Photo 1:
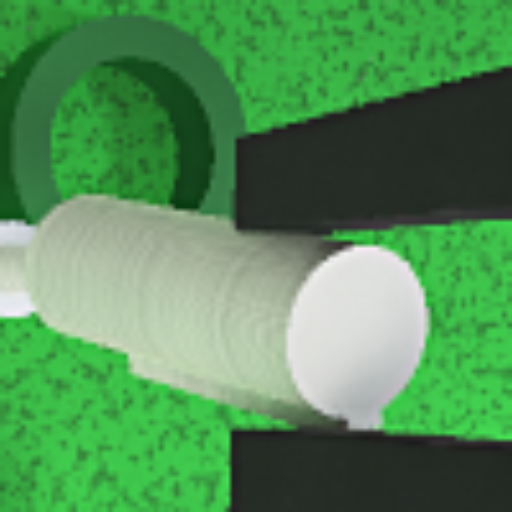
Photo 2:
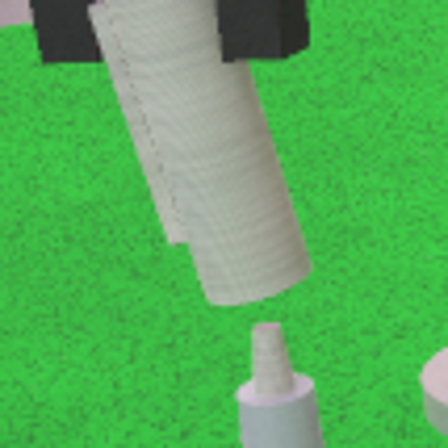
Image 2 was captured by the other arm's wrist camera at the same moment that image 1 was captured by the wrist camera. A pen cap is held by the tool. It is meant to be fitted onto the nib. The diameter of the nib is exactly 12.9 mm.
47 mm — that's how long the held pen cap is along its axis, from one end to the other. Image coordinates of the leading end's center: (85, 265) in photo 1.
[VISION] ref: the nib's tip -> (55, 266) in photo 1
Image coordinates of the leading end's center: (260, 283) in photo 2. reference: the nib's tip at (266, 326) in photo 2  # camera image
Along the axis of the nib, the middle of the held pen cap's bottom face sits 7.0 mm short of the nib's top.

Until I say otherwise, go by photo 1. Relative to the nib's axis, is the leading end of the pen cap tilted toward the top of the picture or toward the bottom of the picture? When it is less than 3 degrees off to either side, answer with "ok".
up

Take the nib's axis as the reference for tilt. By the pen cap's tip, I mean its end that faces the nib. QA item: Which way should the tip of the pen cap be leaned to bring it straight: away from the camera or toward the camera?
The tip should be leaned 2° away from the camera.

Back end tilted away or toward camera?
away

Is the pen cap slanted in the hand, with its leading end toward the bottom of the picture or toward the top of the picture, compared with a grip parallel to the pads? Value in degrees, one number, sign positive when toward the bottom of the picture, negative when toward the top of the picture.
-9

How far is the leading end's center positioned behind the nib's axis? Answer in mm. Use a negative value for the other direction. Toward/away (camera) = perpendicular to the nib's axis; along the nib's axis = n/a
0.0
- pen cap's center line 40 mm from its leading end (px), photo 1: (309, 320)
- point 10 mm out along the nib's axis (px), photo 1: (98, 263)
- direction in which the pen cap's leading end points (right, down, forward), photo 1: [-0.41, -0.17, 0.89]
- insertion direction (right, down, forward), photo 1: [-0.38, -0.01, 0.93]
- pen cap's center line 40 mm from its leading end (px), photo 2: (175, 26)
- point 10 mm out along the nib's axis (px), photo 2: (258, 264)
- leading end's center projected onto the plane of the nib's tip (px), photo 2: (266, 326)
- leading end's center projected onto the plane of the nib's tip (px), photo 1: (55, 267)
